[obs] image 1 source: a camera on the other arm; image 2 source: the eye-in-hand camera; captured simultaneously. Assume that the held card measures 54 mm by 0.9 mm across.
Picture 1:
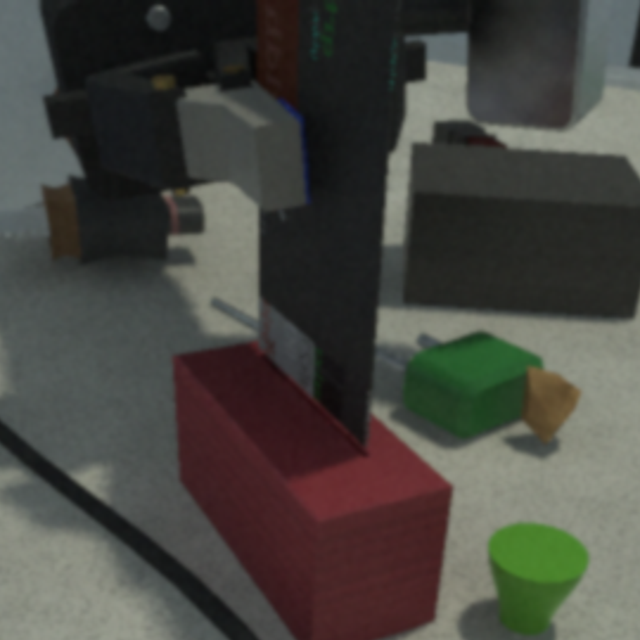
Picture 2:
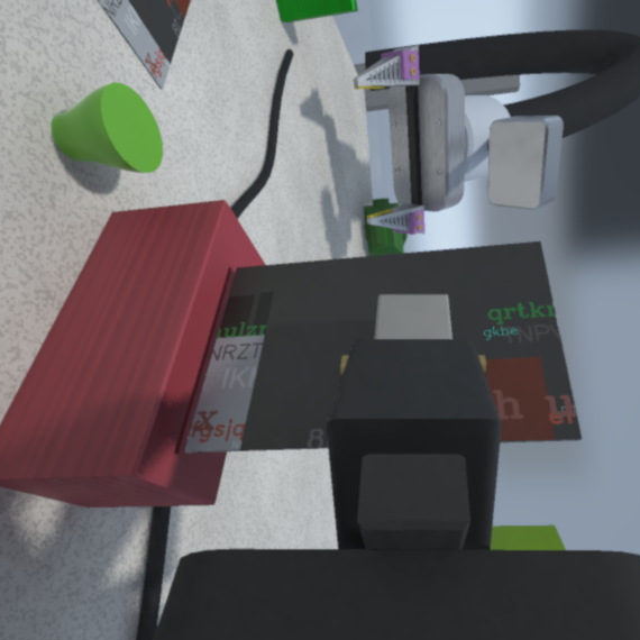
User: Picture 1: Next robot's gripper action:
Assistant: It's lined up and straight, so guide it straight in.
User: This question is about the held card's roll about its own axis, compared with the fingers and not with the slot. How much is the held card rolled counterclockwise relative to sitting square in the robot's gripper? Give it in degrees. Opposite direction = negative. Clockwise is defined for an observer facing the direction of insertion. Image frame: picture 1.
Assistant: 10
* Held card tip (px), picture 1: (308, 393)
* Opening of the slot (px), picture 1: (309, 399)
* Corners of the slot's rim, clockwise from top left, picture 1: (258, 353), (264, 352), (369, 453), (362, 454)
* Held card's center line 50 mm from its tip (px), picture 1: (315, 164)
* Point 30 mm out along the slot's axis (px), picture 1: (313, 271)
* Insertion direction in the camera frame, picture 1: [-0.05, 0.80, 0.60]
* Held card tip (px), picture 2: (214, 348)
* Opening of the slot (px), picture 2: (208, 348)
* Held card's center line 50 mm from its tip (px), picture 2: (406, 336)
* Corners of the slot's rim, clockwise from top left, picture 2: (229, 267), (232, 271), (180, 451), (176, 449)
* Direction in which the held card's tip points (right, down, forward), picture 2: [-0.99, 0.06, 0.12]
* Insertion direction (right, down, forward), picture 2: [-0.99, 0.06, 0.12]
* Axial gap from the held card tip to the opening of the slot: 1.6 mm
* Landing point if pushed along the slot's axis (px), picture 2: (208, 349)
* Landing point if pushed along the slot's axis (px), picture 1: (308, 399)
